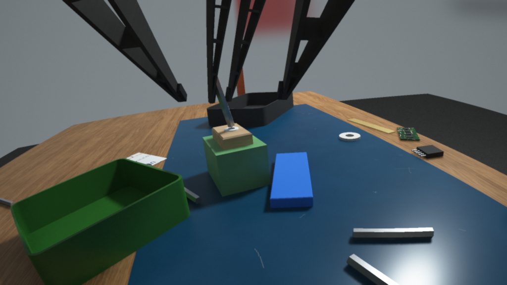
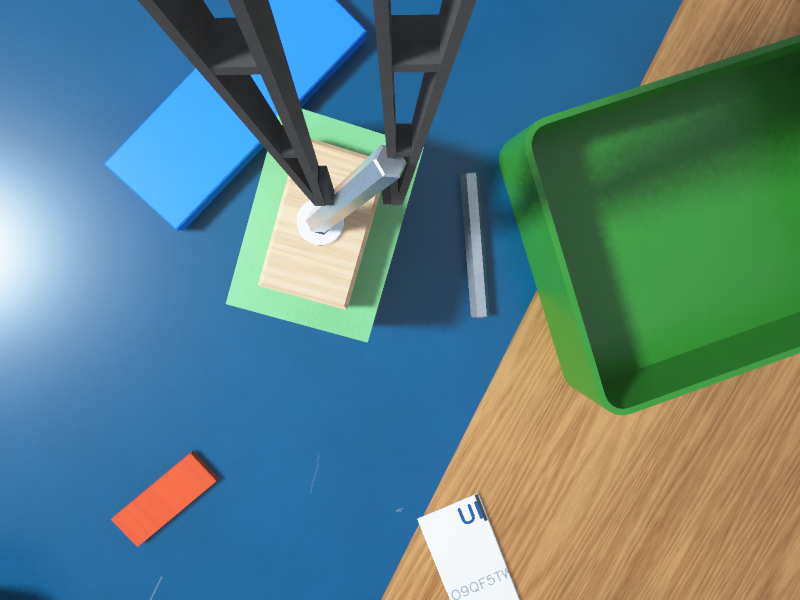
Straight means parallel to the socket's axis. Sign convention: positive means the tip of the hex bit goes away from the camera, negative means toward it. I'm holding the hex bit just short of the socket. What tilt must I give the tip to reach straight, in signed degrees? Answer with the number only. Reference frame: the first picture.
-19
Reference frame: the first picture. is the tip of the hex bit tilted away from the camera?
yes
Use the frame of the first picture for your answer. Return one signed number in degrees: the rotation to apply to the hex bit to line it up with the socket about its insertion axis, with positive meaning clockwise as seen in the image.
17
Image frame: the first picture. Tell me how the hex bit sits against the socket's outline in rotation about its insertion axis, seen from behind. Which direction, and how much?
Counterclockwise, 17 degrees
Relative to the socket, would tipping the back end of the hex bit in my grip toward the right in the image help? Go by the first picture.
Yes
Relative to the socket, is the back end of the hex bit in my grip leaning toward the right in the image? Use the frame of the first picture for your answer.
No
